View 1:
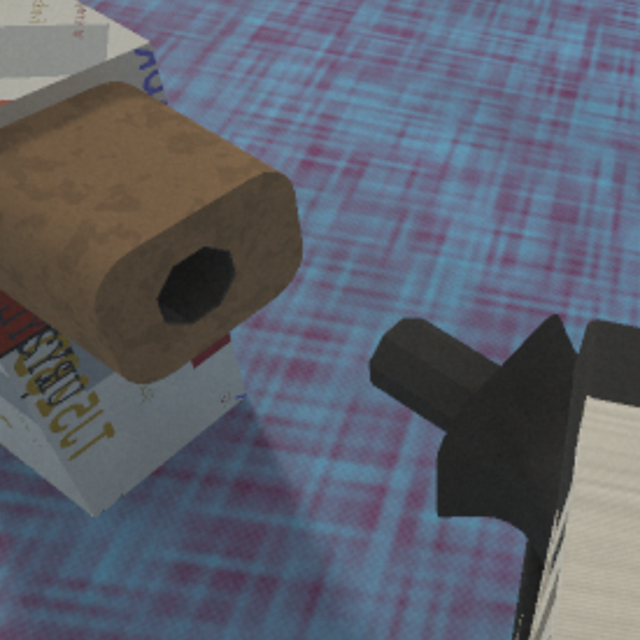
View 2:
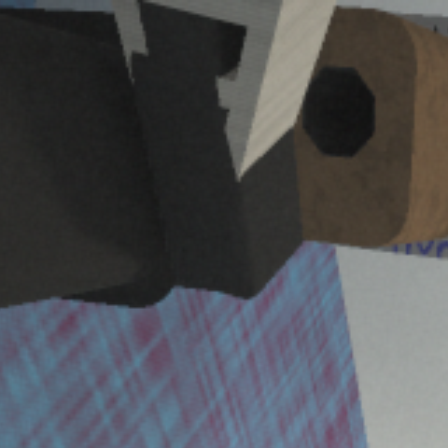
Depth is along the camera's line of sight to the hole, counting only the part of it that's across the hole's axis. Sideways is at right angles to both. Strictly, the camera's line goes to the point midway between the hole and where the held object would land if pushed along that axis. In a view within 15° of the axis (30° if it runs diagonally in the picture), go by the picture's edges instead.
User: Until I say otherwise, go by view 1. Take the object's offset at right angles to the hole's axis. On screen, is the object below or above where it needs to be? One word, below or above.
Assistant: above

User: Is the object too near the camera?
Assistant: No

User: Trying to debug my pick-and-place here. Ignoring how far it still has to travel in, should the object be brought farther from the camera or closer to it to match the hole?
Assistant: Closer

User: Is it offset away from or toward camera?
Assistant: Away
